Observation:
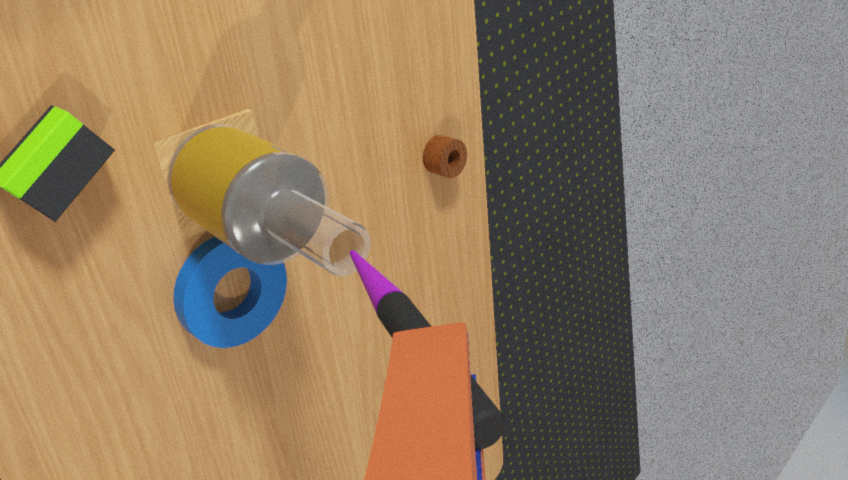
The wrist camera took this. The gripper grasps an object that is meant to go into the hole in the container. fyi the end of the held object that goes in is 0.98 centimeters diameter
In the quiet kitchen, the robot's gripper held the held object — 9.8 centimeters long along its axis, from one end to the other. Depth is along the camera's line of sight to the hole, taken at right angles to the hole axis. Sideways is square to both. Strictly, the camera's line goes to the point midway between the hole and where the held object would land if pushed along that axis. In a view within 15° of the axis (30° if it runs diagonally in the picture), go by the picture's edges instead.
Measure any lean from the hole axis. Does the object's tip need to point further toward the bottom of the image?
Yes

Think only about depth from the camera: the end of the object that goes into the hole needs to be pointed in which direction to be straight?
Toward the camera

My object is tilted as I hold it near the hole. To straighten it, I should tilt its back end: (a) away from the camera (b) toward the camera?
a

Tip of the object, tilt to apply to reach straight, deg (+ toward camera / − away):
13°
